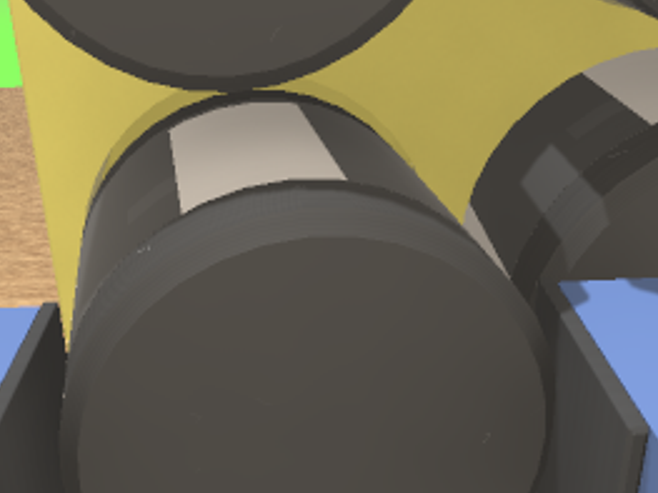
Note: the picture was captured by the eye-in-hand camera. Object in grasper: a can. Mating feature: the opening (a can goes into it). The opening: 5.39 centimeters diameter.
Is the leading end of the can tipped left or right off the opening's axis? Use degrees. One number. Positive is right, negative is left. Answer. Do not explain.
-7.6

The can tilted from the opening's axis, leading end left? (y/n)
Yes

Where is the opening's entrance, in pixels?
[256, 254]

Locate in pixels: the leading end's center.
[254, 266]

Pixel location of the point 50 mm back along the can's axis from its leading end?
[306, 435]

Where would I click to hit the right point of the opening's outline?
[429, 263]

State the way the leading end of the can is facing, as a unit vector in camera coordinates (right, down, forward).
[-0.09, -0.51, 0.85]

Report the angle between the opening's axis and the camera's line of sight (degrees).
20.6°

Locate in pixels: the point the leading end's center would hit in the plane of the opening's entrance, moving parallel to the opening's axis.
[255, 255]

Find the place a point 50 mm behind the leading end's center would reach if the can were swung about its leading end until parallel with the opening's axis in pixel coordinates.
[245, 437]
